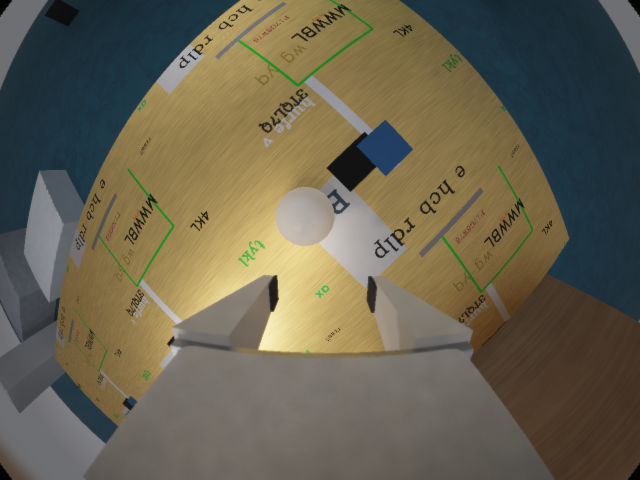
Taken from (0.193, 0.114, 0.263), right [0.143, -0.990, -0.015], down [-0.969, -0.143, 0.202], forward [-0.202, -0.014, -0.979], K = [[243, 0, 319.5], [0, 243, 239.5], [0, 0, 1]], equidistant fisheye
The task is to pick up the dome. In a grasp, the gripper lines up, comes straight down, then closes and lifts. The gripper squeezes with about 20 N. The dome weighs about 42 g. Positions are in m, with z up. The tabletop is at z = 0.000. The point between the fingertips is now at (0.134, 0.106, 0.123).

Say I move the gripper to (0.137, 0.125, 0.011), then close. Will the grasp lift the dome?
No.

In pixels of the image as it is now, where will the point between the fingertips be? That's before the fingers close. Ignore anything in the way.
(306, 242)

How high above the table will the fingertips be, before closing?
0.011 m

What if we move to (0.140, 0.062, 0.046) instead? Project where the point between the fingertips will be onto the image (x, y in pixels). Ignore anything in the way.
(369, 255)

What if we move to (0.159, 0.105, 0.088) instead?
(329, 238)

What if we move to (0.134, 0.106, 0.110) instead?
(322, 280)

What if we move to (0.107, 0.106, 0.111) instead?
(317, 315)
